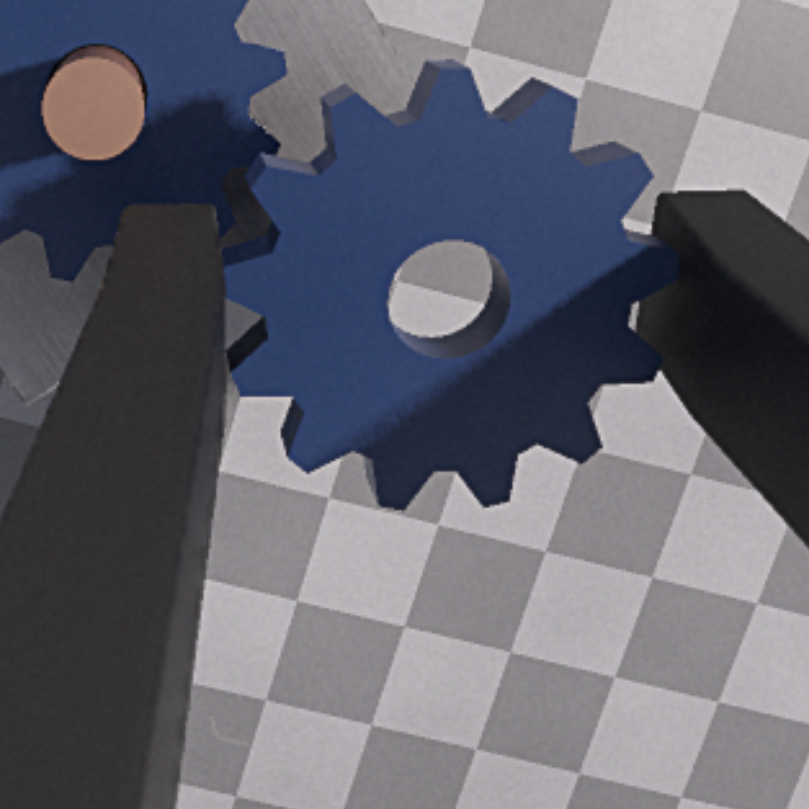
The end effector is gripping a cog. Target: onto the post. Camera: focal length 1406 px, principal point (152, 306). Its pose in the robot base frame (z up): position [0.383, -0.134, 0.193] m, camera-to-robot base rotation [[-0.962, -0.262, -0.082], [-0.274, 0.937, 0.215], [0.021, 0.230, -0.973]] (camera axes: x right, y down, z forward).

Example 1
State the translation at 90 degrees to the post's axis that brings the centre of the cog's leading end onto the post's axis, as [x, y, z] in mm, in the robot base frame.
[38.1, -6.6, 0.0]
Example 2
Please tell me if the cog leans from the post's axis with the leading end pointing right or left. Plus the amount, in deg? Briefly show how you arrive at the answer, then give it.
Leading end at (433, 281)
10 mm back along its center line: (455, 307)
If it were straight, that would be at (456, 303)
The difference has a component of 0.6 px left
At about 10.41 px/mm, that's 0.6 / 10.41 = 0.1 mm
Its back end leans asin(0.1 / 10) = 1° that way, so its leading end points right
Answer: Right, 1°
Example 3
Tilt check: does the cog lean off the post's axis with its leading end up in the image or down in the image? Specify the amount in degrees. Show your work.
Leading end at (433, 281)
10 mm back along its center line: (455, 307)
If it were straight, that would be at (456, 303)
The difference has a component of 4.4 px down in the image
At about 10.19 px/mm, that's 4.4 / 10.19 = 0.4 mm
Its back end leans asin(0.4 / 10) = 2° that way, so its leading end points up in the image
Answer: Up, 2°
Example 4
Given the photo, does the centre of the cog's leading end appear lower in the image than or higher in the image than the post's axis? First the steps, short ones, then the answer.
Leading end at (433, 281), post at (93, 109)
Gap along the axis ≈ 8.4 mm
Pushed straight on, it lands at (417, 264)
Its miss has a component of 156.3 px down in the image
Scale that way ≈ 9.3 px/mm
Offset = 156.3 / 9.3 = 16.8 mm
Answer: Lower
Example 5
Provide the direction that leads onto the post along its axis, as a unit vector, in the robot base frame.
[0.00, 0.00, -1.00]
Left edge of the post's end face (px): (42, 109)
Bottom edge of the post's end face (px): (94, 160)
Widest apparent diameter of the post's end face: 103 px
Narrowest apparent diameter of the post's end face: 101 px
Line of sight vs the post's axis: 5°
